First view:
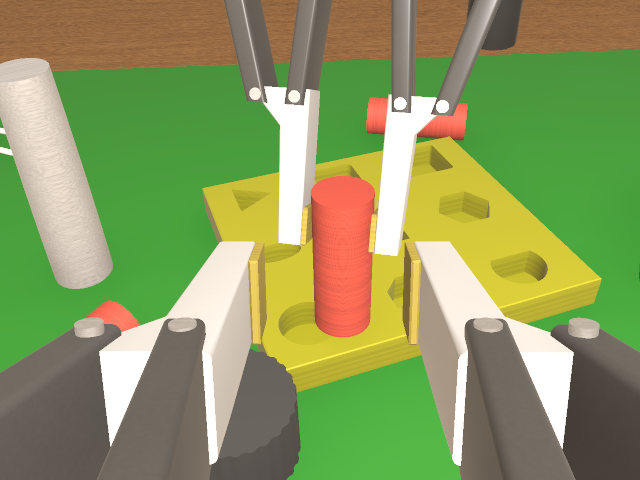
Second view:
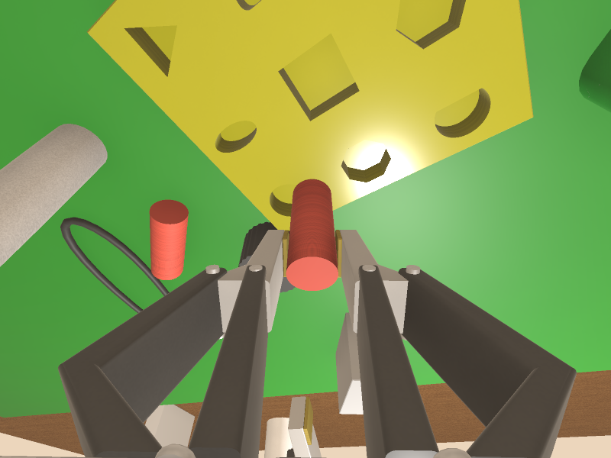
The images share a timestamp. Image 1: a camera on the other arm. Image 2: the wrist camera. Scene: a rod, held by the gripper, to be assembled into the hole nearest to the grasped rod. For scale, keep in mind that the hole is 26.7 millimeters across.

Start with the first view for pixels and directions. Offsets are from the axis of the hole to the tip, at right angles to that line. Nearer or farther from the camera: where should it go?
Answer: nearer
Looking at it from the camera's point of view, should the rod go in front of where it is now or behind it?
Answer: front
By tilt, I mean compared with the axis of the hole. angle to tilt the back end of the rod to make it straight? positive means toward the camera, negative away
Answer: +2°
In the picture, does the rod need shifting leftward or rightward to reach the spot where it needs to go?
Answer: It needs shifting leftward.
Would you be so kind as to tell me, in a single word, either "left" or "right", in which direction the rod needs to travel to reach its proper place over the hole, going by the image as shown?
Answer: left
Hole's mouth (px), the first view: (308, 322)
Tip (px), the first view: (342, 318)
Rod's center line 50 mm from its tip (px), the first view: (342, 225)
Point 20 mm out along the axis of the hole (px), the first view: (306, 289)
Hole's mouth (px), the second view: (289, 201)
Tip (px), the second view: (312, 195)
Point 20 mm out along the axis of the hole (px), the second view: (288, 221)
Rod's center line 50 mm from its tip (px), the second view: (312, 251)
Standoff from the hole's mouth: 0.7 mm
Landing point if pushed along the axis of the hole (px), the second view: (312, 195)
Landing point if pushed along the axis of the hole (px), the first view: (342, 319)
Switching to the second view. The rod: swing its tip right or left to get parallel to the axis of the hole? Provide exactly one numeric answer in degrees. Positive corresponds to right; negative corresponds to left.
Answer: 0
